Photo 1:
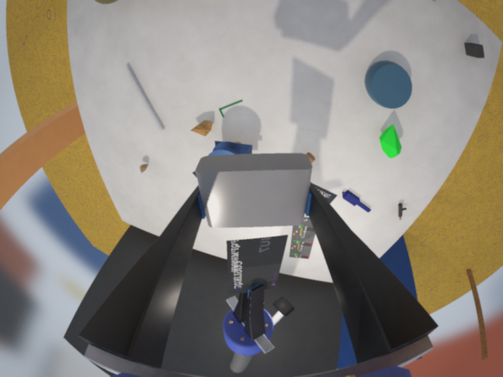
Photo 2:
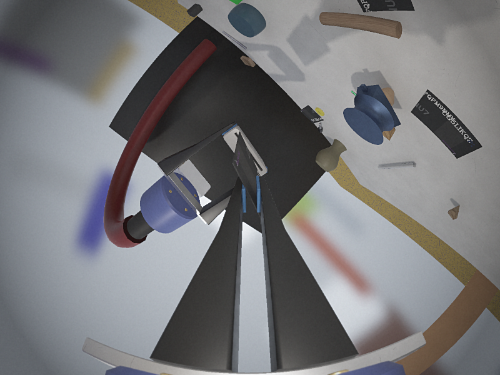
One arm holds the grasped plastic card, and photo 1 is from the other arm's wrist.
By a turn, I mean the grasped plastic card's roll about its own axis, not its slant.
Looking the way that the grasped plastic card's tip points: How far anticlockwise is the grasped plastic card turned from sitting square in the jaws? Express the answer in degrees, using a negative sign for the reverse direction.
22
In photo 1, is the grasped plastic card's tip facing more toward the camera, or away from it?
Toward
